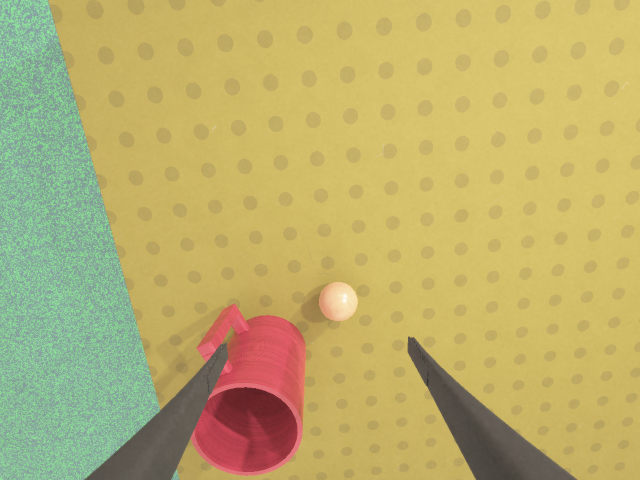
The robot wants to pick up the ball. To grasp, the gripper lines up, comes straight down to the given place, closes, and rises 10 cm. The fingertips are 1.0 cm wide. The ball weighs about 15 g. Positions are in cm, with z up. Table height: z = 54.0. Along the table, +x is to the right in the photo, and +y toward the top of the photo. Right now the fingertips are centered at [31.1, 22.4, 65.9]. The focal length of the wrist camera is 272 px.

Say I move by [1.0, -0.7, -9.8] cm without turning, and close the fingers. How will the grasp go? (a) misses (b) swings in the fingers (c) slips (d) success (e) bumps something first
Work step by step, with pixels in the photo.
Open fingertips: [271, 292] and [381, 288]
Their height above the table: 2.2 cm
Way in: clear.
The fingers overlap it by 1.2 cm from their tips.
They meet a corner or a slope.
That's too steep for friction to hold.
Answer: c

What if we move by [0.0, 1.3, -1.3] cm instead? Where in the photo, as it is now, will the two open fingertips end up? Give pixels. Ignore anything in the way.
[232, 316] and [401, 311]

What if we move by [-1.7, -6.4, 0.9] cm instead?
[201, 457] and [376, 450]

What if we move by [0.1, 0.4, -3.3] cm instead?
[243, 315] and [393, 310]

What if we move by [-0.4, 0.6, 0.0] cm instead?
[219, 340] and [400, 334]

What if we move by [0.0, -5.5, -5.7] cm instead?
[254, 368] and [379, 363]

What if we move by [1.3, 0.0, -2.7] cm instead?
[260, 324] and [413, 319]

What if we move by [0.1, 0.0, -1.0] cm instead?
[235, 340] and [404, 334]
